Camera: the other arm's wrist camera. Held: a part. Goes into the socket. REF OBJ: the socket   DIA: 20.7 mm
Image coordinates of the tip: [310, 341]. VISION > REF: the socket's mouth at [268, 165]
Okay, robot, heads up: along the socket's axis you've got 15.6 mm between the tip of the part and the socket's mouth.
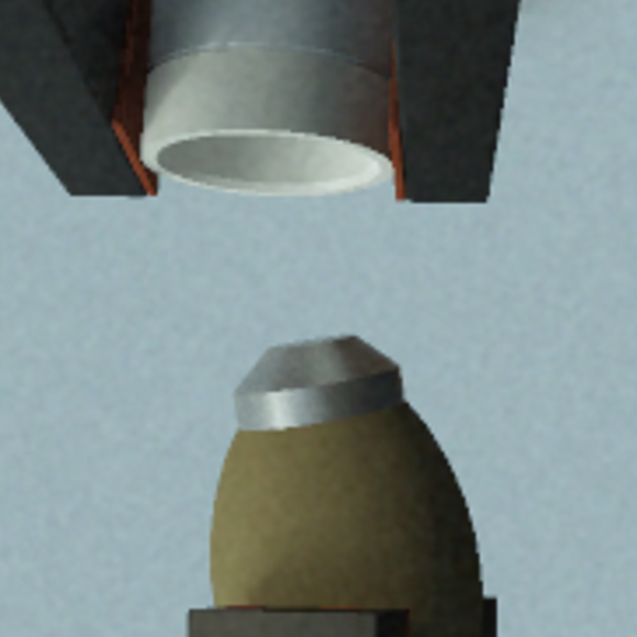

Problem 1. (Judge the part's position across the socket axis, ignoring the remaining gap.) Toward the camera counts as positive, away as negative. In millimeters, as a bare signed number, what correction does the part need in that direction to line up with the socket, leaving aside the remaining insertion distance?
14.6

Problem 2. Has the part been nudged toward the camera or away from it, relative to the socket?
Away from it

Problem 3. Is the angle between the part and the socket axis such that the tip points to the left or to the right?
Left

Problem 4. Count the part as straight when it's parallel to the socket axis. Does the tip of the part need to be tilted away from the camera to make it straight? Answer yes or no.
yes
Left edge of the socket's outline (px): [164, 160]
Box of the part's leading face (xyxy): [266, 334, 354, 349]
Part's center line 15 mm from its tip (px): [332, 478]
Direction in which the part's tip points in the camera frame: [-0.16, -0.99, 0.02]
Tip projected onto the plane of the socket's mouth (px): [317, 202]
